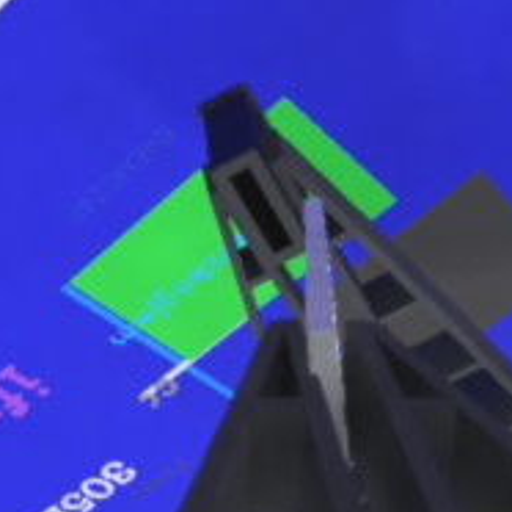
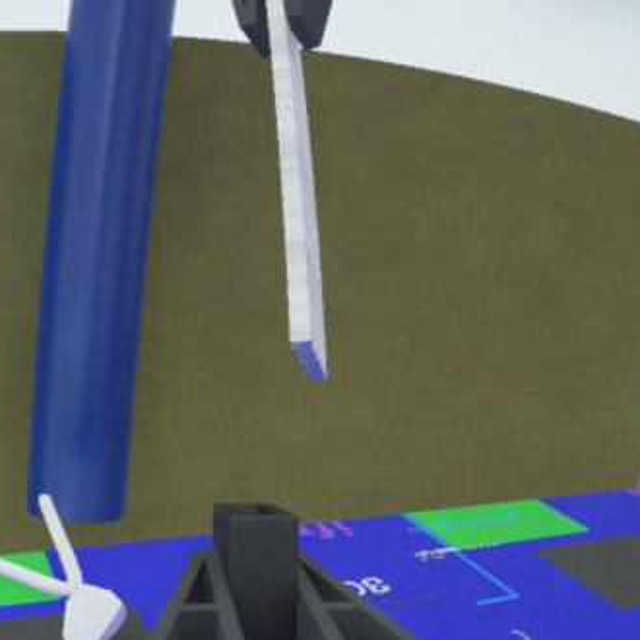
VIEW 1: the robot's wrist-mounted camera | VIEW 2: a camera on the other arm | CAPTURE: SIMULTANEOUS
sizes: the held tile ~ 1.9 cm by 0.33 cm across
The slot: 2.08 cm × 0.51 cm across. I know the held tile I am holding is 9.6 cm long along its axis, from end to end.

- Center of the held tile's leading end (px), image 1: [318, 246]
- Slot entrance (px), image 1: [261, 211]
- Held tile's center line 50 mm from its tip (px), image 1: [323, 311]
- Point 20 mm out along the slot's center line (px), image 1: [269, 251]
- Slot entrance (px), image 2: [252, 509]
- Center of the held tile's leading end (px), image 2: [309, 362]
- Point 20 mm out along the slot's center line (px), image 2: [253, 393]
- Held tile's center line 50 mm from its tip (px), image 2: [294, 130]
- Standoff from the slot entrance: 25.5 mm
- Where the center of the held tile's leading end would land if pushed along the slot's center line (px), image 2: [309, 509]
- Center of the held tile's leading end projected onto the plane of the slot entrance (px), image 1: [304, 195]
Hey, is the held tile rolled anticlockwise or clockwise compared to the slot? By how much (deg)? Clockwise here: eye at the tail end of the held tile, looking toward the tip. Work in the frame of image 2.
Clockwise, 21°
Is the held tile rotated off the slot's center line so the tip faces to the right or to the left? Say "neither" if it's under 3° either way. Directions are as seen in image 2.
neither
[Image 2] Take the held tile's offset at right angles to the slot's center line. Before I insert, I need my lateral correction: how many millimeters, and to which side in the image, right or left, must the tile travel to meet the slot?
9.8 mm, left
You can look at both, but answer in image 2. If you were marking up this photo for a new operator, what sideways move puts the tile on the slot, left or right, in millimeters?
Left, 9.8 mm
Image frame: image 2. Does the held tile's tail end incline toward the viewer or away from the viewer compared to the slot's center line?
Away
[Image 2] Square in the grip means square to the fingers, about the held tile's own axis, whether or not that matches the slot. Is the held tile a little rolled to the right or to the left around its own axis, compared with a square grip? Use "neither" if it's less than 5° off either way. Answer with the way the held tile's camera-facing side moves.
Right
